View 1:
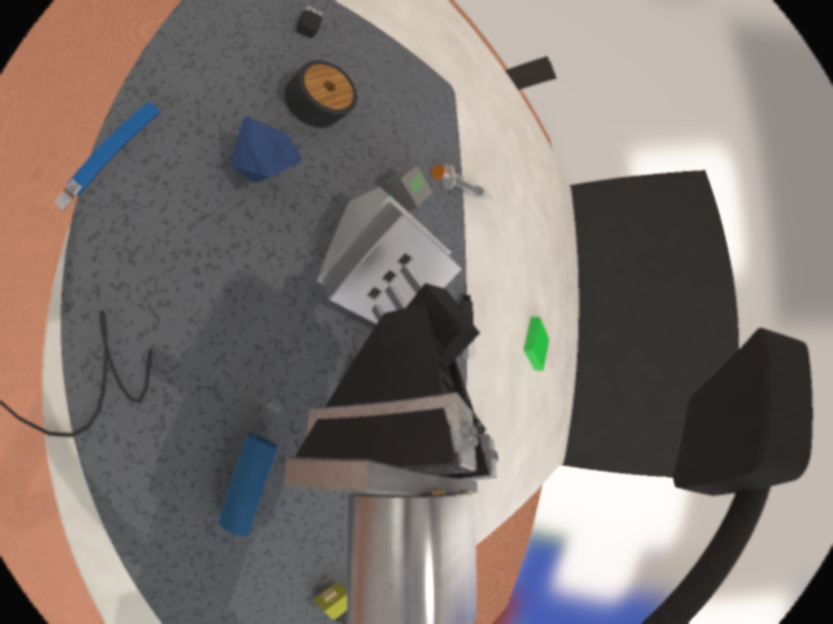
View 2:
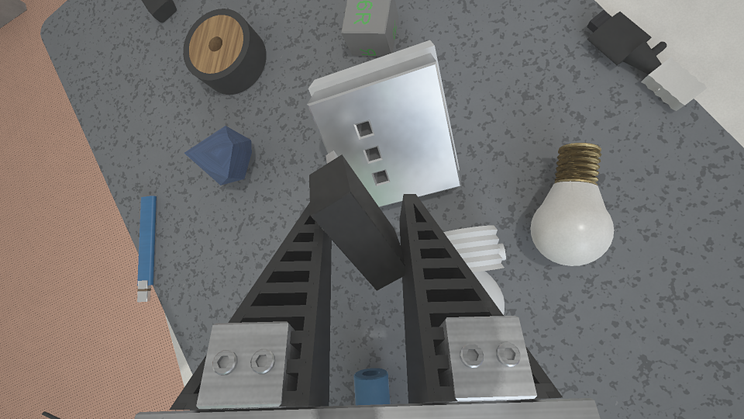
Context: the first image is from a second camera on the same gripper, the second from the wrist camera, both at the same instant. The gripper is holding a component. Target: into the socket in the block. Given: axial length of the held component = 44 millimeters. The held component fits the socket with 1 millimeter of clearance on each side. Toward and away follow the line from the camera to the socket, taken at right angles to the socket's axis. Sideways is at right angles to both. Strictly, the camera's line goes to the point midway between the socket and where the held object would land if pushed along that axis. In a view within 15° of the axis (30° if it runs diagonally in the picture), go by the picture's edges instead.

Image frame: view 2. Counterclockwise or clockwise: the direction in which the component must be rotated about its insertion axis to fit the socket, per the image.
clockwise
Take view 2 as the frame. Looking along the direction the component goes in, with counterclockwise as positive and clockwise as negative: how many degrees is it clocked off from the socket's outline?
12°
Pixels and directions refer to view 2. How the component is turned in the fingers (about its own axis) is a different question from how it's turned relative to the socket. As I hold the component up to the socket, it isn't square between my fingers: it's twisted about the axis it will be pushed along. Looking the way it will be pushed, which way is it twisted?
Counterclockwise
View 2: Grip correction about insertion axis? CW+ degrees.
+30°
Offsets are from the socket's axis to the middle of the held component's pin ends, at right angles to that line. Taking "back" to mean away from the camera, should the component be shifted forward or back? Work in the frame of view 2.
forward
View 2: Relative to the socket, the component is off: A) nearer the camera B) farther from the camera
B
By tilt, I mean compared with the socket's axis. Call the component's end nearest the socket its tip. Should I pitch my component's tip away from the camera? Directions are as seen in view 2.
No.
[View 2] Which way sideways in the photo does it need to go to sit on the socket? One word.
right
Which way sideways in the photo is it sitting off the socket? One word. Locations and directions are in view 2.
left
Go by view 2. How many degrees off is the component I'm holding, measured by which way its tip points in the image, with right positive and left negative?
-11°
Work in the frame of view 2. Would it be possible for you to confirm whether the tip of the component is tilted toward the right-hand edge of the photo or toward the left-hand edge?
It is tilted toward the left-hand edge.
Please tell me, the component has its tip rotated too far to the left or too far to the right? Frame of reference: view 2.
Too far to the left.
